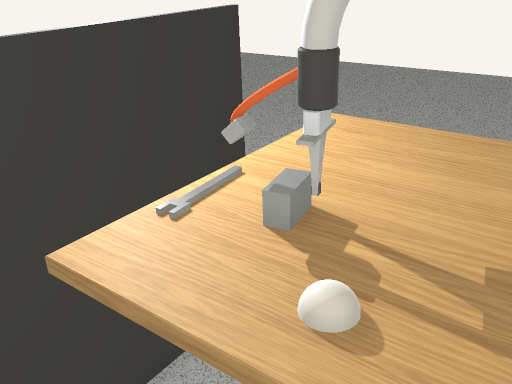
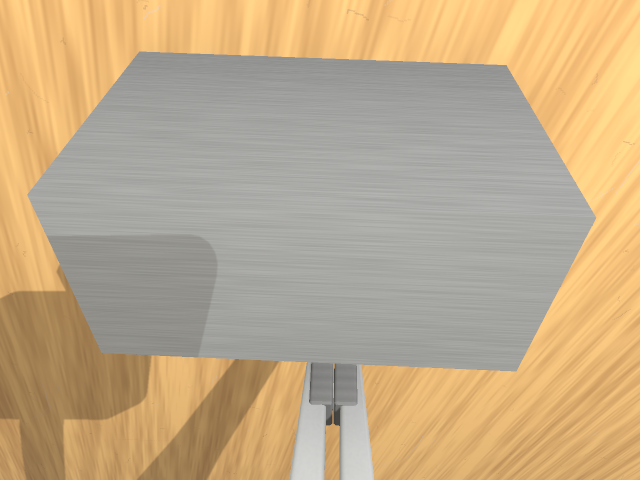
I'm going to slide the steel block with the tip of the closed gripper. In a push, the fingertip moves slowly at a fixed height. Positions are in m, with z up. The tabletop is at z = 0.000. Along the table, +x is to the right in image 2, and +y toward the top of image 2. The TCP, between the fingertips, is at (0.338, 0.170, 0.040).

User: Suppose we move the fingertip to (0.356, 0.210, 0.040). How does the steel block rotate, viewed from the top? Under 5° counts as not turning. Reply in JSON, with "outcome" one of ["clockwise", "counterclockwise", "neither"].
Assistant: {"outcome": "counterclockwise"}

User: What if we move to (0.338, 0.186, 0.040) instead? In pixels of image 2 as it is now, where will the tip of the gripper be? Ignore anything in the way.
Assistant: (335, 312)

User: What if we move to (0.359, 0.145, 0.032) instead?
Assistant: (399, 379)
